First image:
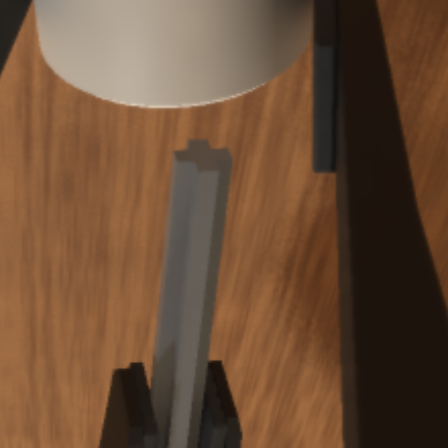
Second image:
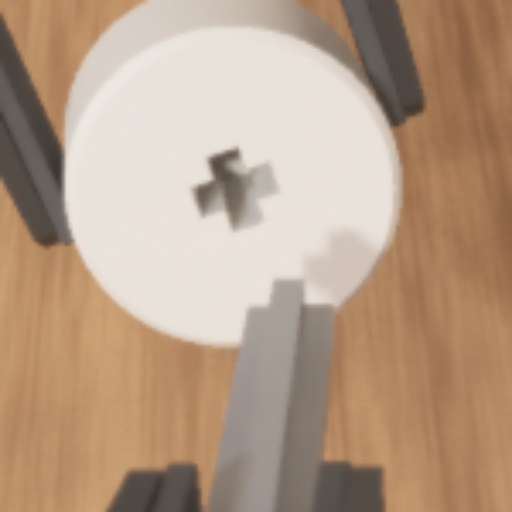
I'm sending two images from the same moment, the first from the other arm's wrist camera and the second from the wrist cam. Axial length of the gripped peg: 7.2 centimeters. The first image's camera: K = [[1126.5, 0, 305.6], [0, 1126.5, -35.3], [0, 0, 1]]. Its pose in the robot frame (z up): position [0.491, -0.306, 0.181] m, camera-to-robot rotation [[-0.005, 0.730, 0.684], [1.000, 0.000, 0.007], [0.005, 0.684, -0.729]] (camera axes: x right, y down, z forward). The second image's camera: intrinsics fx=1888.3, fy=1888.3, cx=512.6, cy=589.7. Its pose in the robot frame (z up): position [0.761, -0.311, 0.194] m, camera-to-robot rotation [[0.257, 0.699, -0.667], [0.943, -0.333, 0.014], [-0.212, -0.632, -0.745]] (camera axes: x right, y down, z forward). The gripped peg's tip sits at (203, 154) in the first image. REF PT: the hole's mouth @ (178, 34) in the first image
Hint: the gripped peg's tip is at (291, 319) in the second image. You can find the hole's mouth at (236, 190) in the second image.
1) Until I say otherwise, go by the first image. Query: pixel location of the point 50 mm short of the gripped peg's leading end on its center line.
(173, 419)
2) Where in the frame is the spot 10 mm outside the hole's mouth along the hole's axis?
(182, 97)
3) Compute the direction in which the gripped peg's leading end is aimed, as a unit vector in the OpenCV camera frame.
[0.13, -0.91, -0.40]
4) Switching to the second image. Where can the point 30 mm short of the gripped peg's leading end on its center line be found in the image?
(272, 454)
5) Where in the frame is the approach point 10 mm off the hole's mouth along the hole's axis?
(244, 227)
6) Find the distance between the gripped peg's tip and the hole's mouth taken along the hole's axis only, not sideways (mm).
23.4 mm
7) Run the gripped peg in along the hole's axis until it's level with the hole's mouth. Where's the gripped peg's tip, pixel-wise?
(268, 225)
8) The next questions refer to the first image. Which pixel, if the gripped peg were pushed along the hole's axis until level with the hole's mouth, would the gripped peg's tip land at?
(195, 14)
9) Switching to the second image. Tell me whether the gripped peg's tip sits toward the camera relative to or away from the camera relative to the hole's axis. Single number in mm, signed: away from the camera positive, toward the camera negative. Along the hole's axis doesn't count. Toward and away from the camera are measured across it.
4.4
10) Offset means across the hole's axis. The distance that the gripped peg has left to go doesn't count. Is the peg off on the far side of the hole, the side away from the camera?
Yes
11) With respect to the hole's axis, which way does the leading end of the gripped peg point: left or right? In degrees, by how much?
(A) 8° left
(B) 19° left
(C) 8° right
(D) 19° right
C
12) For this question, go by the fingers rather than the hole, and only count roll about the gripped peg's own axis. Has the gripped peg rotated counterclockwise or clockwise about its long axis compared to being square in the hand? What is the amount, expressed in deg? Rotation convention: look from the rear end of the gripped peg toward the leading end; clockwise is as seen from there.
0°
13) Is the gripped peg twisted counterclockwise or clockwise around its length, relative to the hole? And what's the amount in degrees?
clockwise, 14°
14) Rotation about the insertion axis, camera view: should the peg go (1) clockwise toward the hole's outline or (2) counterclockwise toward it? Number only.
2
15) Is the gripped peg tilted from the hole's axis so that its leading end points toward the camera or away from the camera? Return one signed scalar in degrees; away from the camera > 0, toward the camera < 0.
5
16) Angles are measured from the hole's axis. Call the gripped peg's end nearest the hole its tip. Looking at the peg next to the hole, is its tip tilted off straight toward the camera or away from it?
Its tip is tilted off away from the camera.
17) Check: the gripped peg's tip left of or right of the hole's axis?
right
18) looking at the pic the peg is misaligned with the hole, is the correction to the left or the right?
to the left
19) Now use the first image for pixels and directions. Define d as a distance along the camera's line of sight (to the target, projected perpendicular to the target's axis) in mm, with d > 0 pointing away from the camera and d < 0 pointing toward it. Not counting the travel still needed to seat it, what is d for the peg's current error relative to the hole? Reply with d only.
4.5
